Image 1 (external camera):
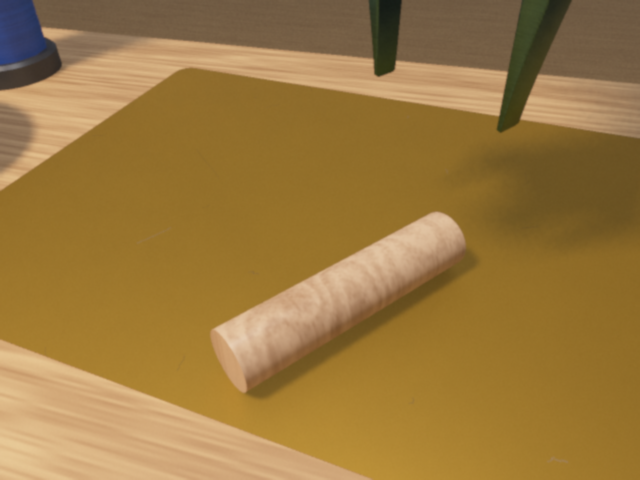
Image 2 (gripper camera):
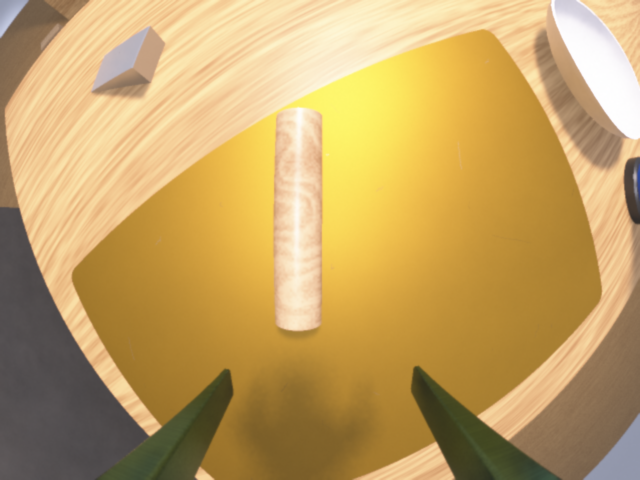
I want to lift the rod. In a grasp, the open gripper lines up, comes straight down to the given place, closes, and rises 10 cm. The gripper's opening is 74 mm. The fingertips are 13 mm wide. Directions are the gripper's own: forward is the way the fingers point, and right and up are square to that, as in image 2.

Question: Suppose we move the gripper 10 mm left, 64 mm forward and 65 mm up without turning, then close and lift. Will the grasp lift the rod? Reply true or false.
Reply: false

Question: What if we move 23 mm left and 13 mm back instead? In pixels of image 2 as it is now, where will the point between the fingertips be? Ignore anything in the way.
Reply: (258, 402)

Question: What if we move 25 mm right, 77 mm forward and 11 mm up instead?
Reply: (358, 303)

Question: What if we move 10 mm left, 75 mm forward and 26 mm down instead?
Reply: (306, 356)

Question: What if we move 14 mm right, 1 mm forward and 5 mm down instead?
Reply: (357, 392)

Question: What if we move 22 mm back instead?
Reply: (322, 419)

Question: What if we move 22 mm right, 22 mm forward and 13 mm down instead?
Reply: (367, 380)

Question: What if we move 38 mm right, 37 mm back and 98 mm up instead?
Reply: (465, 87)

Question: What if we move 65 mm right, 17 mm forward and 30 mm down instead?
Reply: (444, 400)
